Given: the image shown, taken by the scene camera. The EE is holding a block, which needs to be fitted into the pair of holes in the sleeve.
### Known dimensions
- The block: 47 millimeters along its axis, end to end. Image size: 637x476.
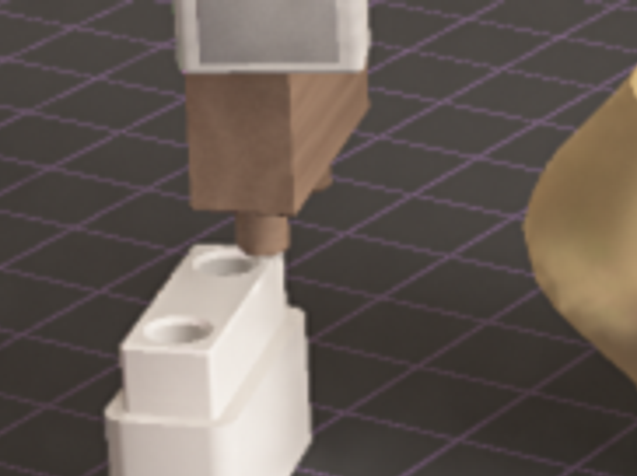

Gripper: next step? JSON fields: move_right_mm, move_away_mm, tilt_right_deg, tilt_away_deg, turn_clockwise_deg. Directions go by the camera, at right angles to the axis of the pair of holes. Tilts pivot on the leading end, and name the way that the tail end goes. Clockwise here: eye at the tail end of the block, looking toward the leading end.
{"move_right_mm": -9.3, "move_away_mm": -10.2, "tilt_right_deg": -1, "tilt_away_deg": 0, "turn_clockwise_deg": 0}
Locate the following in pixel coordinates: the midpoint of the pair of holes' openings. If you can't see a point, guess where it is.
(202, 295)
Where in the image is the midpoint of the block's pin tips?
(285, 218)
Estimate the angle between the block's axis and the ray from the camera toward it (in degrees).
68.5
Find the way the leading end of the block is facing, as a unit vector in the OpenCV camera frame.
[-0.02, 0.87, 0.49]
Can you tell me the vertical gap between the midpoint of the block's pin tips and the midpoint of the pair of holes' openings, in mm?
4
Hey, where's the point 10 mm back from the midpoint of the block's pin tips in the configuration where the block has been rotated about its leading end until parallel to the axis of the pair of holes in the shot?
(280, 130)
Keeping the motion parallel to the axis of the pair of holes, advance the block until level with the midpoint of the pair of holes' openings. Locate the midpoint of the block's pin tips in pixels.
(287, 256)
